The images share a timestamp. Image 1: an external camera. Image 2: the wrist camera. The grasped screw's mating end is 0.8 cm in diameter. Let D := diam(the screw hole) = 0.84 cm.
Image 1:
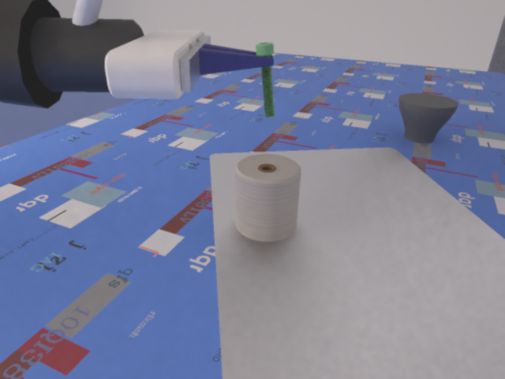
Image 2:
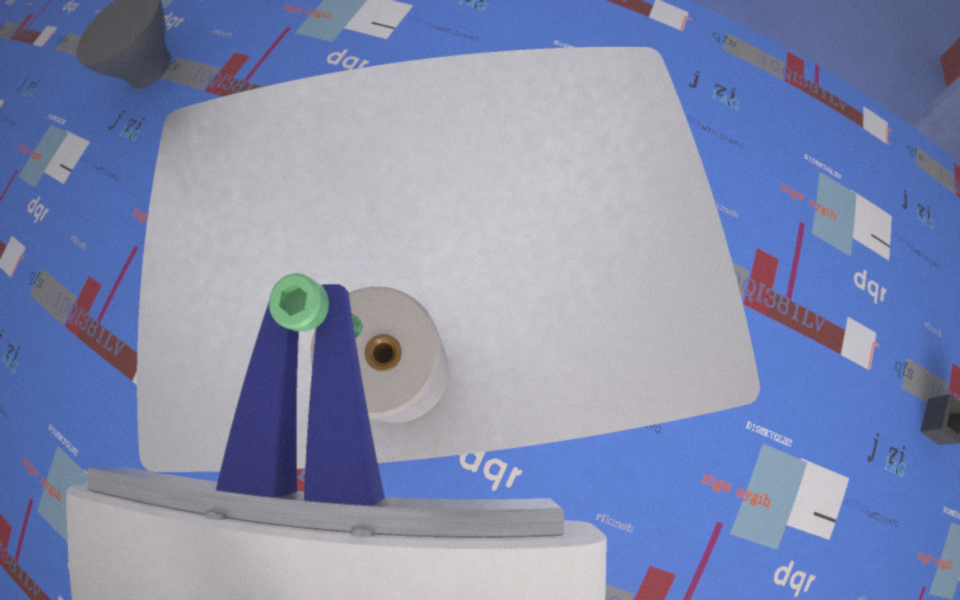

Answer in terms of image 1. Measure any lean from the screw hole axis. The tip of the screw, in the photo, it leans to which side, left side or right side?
right
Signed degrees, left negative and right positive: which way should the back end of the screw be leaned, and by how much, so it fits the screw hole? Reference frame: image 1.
+6.1°
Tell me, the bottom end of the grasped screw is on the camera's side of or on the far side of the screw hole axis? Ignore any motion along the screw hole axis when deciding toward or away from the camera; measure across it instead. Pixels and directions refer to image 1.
Far side
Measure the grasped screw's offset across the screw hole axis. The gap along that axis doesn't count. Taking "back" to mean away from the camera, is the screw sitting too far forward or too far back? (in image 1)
too far back
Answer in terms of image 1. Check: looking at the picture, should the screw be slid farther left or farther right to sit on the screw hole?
Farther left
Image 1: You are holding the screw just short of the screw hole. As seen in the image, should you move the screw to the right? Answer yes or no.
No
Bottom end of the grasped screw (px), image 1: [269, 116]
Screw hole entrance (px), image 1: [267, 167]
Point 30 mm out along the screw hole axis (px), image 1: [268, 132]
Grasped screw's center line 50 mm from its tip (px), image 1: [264, 46]
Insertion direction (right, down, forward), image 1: [-0.02, 0.88, 0.47]
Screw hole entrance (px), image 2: [382, 352]
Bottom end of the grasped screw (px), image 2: [351, 327]
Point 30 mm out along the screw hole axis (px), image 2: [366, 337]
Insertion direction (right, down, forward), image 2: [0.00, 0.27, 0.96]
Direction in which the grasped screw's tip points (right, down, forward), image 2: [0.00, 0.17, 0.99]
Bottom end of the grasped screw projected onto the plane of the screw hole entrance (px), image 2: [377, 350]
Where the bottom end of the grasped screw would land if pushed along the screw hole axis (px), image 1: [267, 166]
